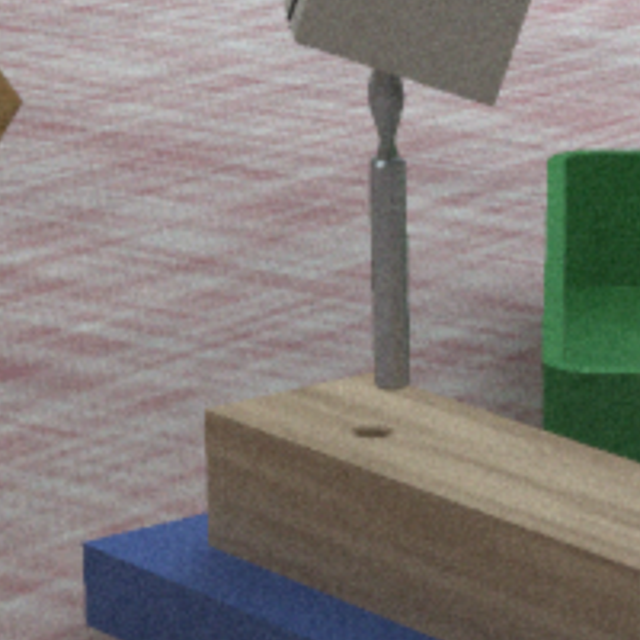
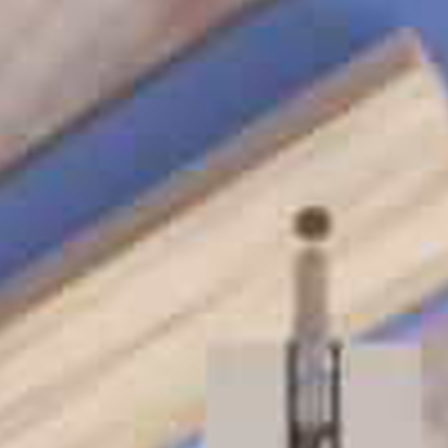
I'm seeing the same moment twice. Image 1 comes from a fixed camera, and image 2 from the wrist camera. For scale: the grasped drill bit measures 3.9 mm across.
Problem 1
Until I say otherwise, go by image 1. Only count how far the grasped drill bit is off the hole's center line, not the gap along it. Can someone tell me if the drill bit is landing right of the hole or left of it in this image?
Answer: It's landing right of it.

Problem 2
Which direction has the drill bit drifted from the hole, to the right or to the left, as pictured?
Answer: It has drifted to the right.
